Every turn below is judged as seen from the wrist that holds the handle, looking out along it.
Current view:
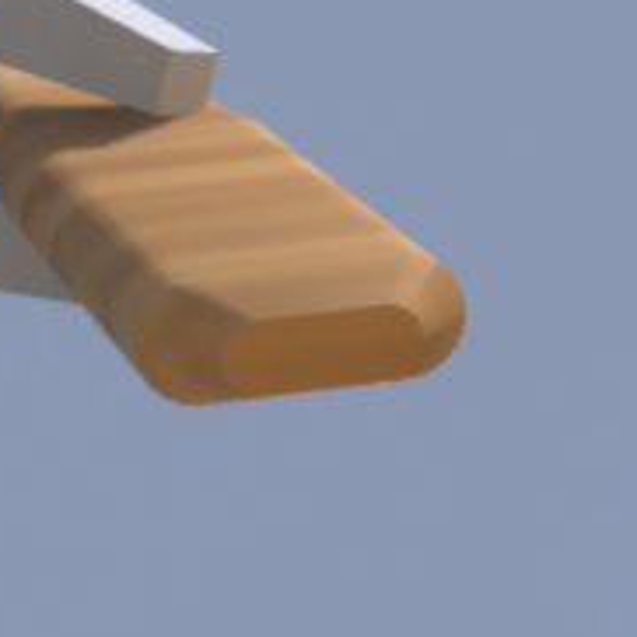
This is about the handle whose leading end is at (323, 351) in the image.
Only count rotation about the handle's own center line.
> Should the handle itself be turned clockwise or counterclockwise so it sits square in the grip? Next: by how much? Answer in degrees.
Counterclockwise, 18 deg
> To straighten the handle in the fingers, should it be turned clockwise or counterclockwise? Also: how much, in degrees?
Counterclockwise, 18 deg
